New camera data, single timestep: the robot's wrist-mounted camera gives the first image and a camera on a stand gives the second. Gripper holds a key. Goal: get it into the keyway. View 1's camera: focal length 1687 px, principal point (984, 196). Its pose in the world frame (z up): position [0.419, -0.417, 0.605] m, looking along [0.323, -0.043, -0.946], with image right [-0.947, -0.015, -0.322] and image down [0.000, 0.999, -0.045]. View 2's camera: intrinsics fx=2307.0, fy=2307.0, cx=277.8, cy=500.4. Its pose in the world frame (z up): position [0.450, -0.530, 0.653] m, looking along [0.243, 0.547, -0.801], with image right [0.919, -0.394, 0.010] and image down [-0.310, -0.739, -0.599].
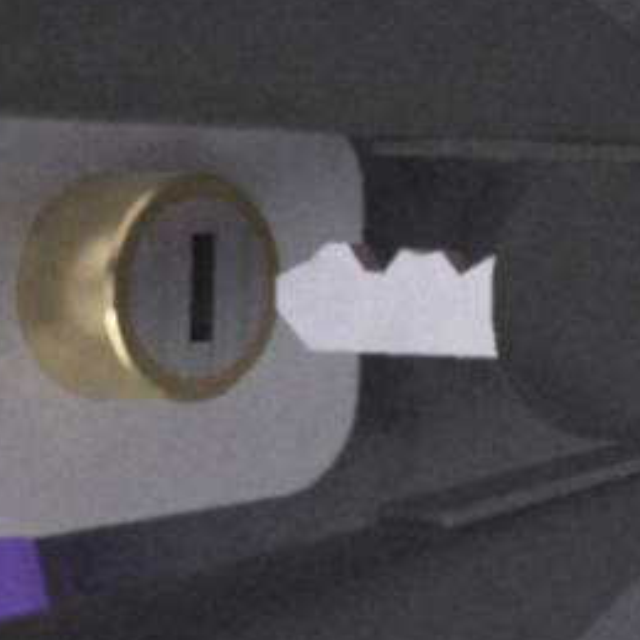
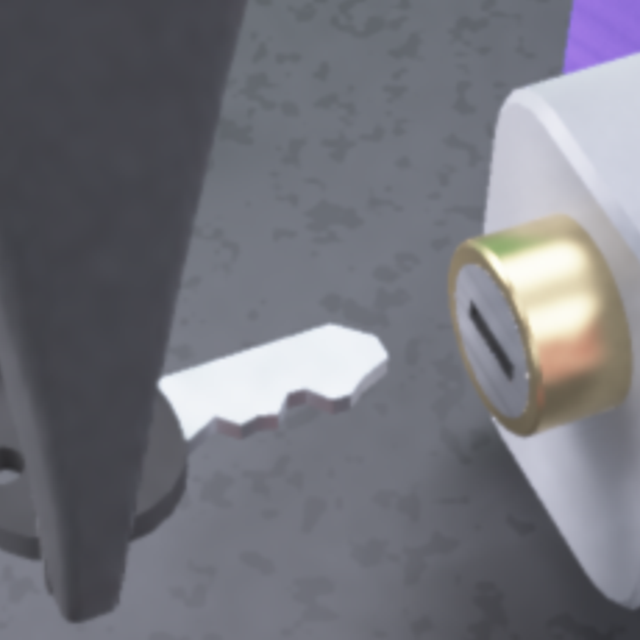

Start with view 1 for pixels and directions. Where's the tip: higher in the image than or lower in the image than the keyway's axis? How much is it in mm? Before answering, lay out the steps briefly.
Tip at (287, 292), keyway at (202, 287)
Gap along the axis ≈ 10.8 mm
Pushed straight in, it lands at (174, 290)
Its miss has a component of 3.4 px down in the image
Scale that way ≈ 12.77 px/mm
Offset = 3.4 / 12.77 = 0.3 mm
=> Lower, 0.3 mm
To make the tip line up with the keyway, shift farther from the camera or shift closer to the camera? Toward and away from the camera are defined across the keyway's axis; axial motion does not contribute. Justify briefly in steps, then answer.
View 1: tip at (287, 292), keyway at (202, 287)
View 2: tip at (381, 354), keyway at (491, 341)
Let g be the gap along the axis, d the offset away from view 1's camera, and s the offset downward in view 1
s ≈ 0.3 mm
In view 1 it looks 5.9 mm out along the axis: 0.72 g + 0.69 d = 5.9
In view 2 it looks 9.4 mm out along the axis: 0.94 g + 0.28 d + 0.2 s = 9.4
Solving: g = 10.7 mm, d = -2.6 mm
=> Farther
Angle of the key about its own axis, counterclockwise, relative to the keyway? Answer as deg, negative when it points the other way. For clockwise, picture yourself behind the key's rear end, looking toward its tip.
+3
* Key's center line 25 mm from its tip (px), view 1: (574, 299)
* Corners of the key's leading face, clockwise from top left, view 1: (277, 277), (297, 275), (297, 308), (277, 310)
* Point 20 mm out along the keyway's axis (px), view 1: (413, 292)
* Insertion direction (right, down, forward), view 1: [-0.95, 0.00, 0.32]
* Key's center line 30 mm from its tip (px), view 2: (54, 460)
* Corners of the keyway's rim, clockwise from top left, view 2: (471, 297), (514, 366), (512, 384), (468, 316)
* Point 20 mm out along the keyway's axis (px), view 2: (284, 408)
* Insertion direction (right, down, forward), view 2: [0.92, -0.31, 0.24]
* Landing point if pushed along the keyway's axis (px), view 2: (493, 318)
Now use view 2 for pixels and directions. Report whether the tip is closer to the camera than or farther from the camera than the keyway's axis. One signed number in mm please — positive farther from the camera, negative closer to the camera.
-2.2
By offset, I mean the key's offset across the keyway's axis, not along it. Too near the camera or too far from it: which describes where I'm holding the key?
Too near the camera.
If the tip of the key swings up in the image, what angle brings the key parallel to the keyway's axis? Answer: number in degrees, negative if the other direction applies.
0
